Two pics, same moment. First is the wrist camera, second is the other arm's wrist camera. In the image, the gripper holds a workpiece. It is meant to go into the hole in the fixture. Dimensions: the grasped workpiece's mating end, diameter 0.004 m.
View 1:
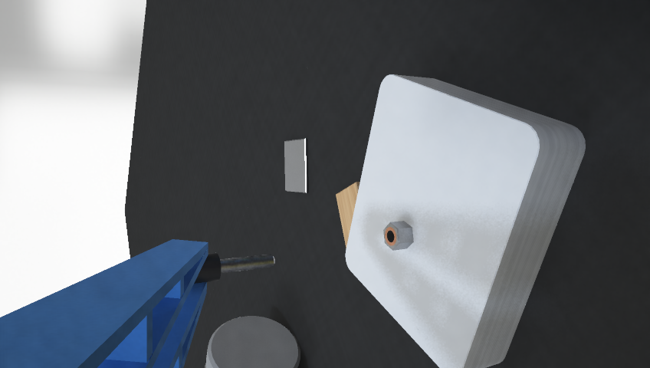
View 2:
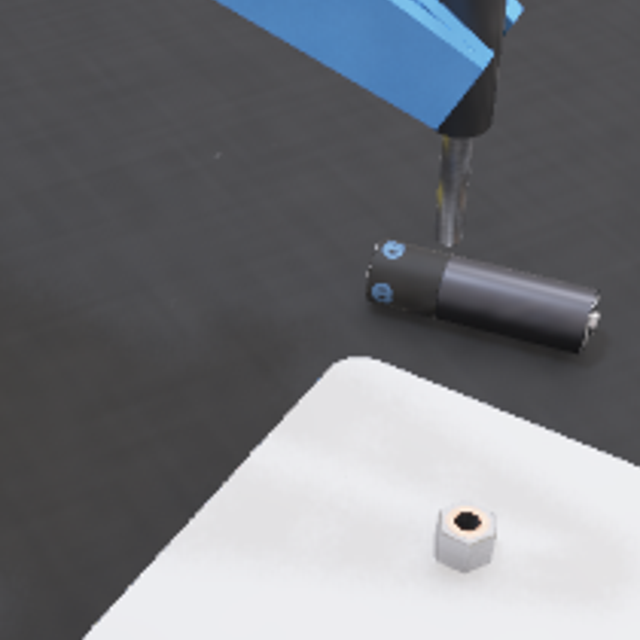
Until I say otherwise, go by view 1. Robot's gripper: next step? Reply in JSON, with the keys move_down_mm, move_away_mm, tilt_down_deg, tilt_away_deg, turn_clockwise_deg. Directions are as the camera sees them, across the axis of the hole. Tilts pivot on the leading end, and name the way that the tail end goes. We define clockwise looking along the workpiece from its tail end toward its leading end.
{"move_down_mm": -3.4, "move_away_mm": 9.6, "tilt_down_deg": 1, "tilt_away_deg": 2, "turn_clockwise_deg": 0}
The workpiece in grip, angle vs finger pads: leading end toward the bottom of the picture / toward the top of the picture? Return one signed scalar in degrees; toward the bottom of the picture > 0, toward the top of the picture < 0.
+1.6
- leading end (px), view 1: (272, 260)
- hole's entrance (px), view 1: (390, 236)
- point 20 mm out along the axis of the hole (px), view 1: (346, 241)
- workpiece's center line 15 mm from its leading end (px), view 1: (226, 265)
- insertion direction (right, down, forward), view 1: [0.87, -0.04, 0.49]
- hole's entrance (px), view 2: (467, 521)
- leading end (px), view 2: (447, 240)
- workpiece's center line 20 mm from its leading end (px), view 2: (461, 106)
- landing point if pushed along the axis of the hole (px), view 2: (409, 507)
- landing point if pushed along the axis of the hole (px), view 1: (407, 243)
